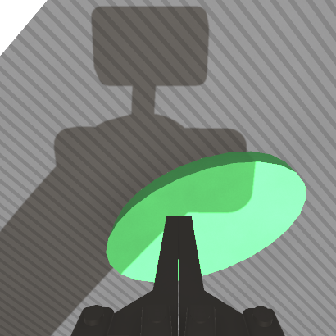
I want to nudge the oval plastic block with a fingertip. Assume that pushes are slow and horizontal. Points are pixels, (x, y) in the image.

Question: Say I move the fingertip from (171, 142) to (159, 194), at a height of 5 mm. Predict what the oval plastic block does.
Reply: It slides, and turns counterclockwise by about 20° (seen from above).
